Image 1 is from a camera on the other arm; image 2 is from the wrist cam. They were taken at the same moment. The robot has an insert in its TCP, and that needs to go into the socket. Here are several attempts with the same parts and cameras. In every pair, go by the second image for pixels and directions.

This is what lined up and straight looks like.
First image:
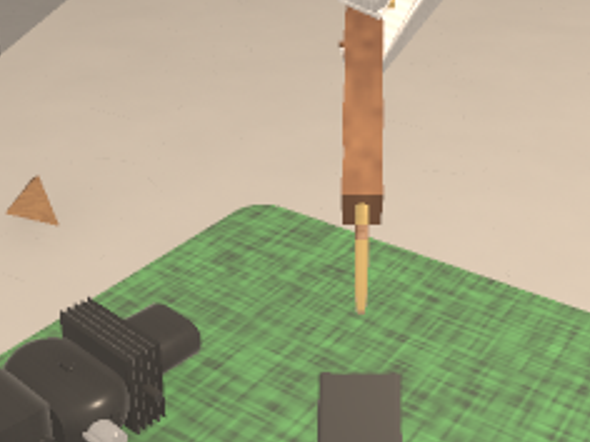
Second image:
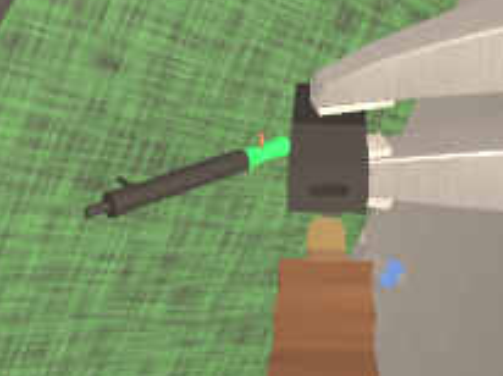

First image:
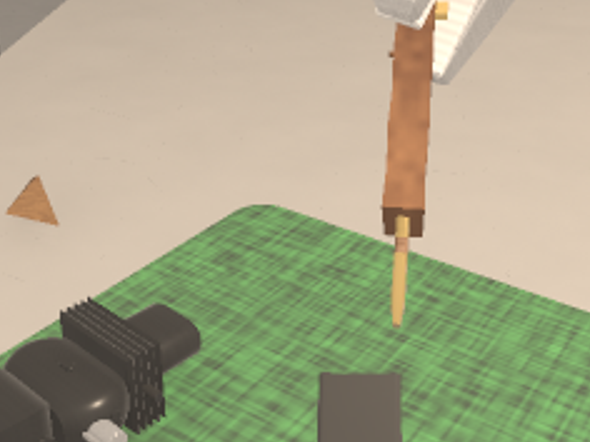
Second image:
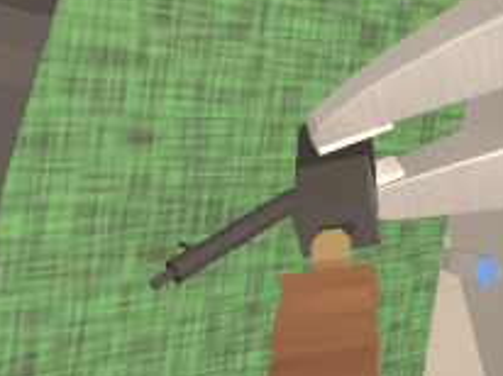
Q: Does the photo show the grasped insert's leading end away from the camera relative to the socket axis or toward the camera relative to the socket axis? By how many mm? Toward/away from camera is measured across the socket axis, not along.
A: toward, 6.0 mm

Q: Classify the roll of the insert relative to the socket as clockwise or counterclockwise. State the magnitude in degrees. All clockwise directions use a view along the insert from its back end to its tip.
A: clockwise, 3°

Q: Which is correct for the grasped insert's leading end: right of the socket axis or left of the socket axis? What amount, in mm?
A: left, 1.0 mm
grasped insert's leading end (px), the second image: (331, 232)
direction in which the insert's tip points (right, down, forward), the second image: [0.04, -0.36, 0.93]
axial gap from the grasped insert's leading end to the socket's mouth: 8.6 mm

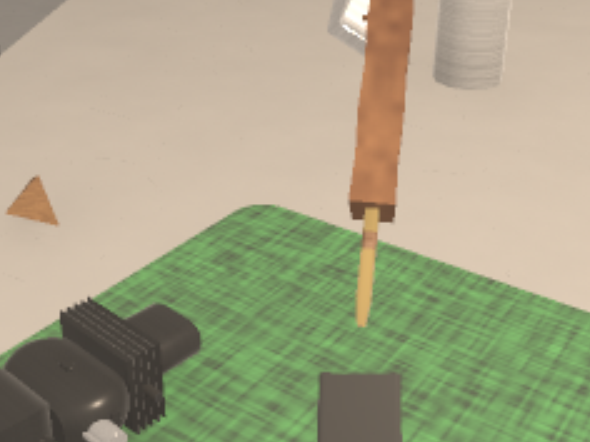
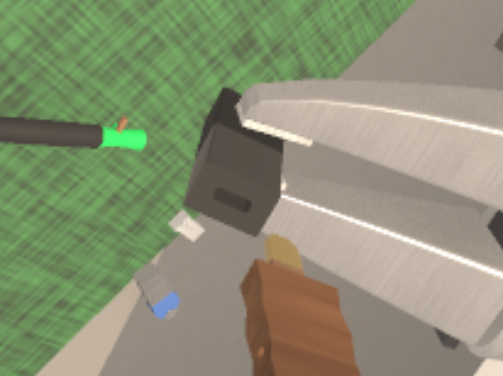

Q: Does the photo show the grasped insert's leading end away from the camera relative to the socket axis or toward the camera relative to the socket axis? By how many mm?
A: away, 4.4 mm

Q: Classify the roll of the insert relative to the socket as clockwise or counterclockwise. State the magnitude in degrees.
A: clockwise, 1°

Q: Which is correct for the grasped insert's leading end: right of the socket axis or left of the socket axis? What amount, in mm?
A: right, 11.4 mm
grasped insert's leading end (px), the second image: (279, 238)
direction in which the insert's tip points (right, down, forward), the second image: [-0.16, -0.33, 0.93]
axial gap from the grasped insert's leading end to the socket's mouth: 6.7 mm
